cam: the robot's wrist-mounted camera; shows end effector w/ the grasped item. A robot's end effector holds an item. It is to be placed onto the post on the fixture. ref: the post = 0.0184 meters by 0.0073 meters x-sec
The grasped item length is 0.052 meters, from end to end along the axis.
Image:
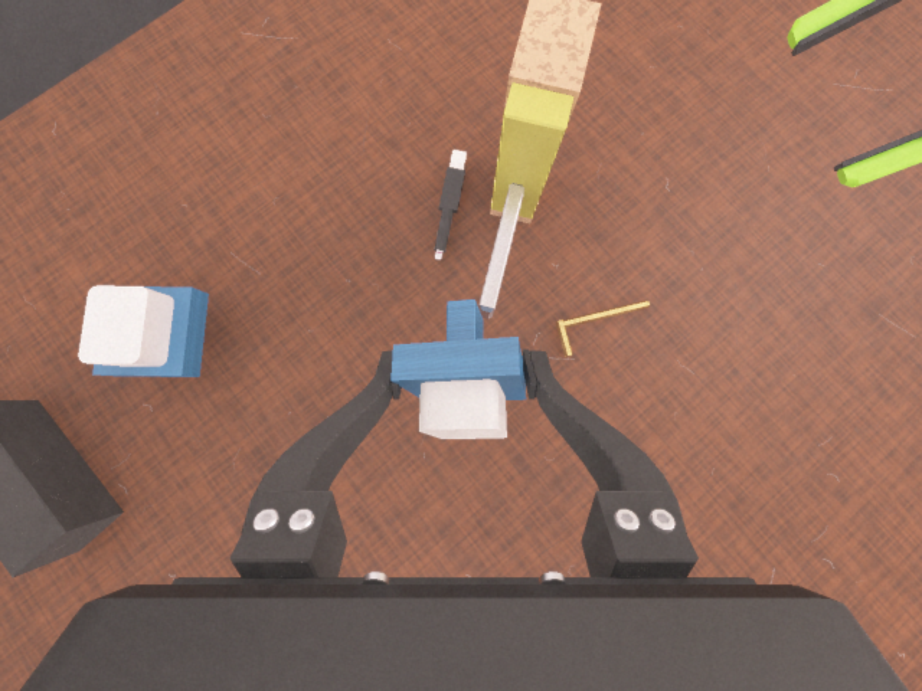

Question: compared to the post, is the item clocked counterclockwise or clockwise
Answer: counterclockwise

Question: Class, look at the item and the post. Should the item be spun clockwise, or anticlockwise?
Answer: clockwise

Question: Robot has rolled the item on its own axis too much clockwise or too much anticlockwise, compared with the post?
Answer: anticlockwise

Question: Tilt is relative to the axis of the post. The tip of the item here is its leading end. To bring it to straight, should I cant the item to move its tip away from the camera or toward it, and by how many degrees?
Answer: Tip toward the camera, 12°

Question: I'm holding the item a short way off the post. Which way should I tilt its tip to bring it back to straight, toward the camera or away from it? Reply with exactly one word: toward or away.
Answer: toward

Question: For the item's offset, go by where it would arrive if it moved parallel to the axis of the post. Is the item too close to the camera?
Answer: Yes.

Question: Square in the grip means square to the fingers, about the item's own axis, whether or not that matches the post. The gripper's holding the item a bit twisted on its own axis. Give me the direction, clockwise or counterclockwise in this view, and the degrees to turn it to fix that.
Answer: Clockwise, 11°

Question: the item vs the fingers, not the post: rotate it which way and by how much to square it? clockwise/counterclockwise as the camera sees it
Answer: clockwise, 11°

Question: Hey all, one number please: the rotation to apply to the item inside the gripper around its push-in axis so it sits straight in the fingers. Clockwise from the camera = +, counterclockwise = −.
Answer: 11°

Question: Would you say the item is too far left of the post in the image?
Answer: Yes

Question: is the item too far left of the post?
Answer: yes

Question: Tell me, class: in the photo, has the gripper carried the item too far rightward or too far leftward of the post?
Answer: It has carried it too far leftward.

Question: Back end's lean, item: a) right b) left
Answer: a

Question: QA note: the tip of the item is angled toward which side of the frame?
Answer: Left

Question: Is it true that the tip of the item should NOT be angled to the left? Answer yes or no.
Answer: yes
